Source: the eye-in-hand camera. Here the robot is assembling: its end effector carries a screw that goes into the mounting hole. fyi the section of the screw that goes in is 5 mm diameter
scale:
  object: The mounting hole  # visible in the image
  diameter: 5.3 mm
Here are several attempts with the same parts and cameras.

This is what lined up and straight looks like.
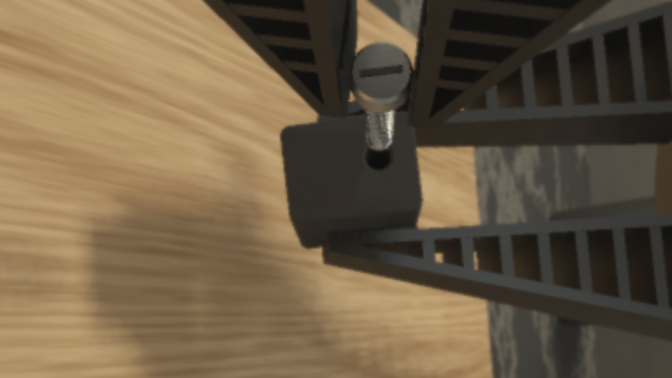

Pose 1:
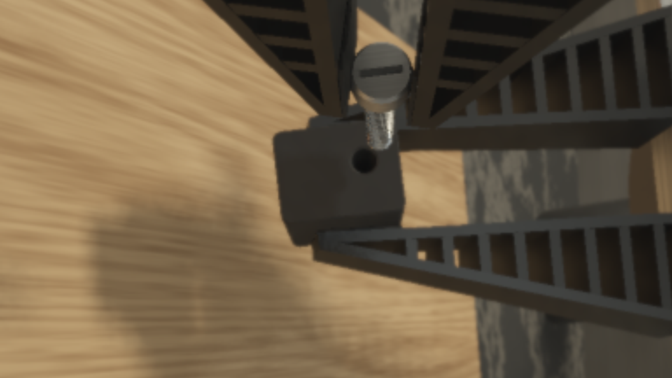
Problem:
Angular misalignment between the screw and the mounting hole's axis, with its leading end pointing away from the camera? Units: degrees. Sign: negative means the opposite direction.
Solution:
0

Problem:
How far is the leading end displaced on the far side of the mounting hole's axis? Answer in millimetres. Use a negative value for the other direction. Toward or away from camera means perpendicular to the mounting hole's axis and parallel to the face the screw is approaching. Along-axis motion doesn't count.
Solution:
-3

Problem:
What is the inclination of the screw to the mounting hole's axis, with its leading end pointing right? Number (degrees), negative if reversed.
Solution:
0

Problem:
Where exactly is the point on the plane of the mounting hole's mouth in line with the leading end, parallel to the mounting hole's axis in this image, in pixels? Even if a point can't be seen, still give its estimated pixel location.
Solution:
(376, 172)

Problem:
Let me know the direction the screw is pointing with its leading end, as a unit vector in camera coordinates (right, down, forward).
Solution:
[0.02, 0.07, 1.00]

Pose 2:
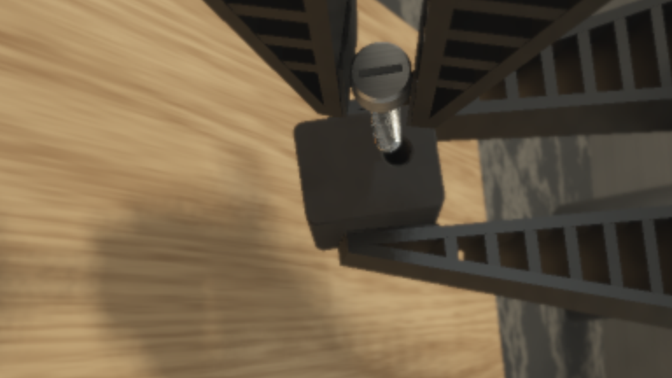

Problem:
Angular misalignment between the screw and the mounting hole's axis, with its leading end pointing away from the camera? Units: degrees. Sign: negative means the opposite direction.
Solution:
-1

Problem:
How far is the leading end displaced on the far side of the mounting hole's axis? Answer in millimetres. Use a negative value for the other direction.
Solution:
1

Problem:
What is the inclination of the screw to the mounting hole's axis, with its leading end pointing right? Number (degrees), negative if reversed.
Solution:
3

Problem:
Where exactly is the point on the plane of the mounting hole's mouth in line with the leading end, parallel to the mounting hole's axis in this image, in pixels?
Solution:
(387, 146)

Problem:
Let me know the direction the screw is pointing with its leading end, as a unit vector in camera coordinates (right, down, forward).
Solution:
[0.08, 0.08, 0.99]

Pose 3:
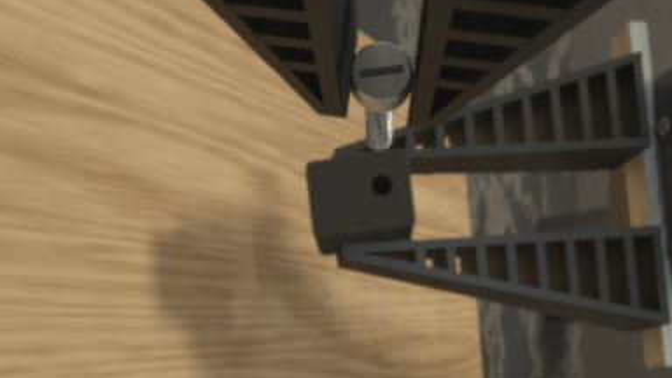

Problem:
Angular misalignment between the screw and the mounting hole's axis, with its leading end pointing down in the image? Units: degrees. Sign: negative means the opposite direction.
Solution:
0

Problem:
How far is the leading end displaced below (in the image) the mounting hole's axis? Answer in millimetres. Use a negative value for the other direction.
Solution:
7

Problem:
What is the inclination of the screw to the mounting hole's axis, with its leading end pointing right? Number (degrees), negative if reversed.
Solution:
0

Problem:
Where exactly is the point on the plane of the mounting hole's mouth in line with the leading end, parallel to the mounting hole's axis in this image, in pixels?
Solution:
(376, 213)

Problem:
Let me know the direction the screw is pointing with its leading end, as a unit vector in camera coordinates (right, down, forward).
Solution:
[0.02, 0.07, 1.00]
